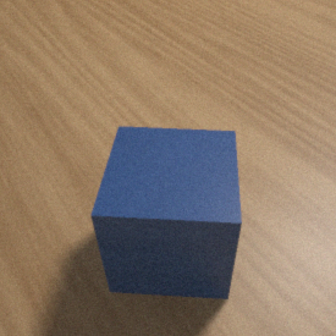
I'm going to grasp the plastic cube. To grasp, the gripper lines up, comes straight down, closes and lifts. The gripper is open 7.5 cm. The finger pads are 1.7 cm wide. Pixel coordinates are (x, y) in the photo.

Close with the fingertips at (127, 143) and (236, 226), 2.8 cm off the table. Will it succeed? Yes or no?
No
